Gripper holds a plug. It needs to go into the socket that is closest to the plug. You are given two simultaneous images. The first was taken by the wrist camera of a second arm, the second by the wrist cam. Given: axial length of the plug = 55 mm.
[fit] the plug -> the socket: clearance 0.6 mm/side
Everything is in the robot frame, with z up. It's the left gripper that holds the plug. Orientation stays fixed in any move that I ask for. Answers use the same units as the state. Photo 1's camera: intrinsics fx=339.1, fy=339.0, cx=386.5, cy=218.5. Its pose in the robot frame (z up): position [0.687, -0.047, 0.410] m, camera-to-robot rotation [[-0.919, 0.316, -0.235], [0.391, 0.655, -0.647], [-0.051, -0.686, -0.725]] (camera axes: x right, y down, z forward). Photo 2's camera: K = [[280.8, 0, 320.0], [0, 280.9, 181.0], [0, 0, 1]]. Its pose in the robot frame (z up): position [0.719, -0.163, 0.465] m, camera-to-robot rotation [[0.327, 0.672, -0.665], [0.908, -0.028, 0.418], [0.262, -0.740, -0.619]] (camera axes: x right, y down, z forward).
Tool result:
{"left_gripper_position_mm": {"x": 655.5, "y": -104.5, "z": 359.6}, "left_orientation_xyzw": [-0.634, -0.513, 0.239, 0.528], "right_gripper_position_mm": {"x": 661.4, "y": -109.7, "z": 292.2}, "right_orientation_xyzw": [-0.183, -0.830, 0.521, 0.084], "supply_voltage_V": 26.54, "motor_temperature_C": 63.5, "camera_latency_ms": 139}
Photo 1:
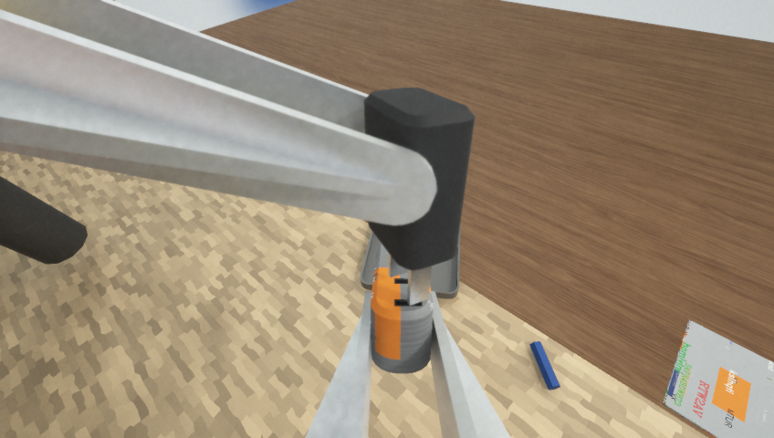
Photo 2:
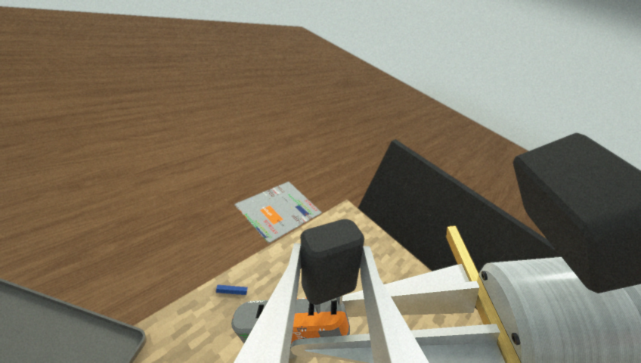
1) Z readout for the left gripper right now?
359.6

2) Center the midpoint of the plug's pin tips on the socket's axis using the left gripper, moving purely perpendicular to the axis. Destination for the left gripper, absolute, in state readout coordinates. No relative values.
{"x": 654.2, "y": -107.3, "z": 358.0}
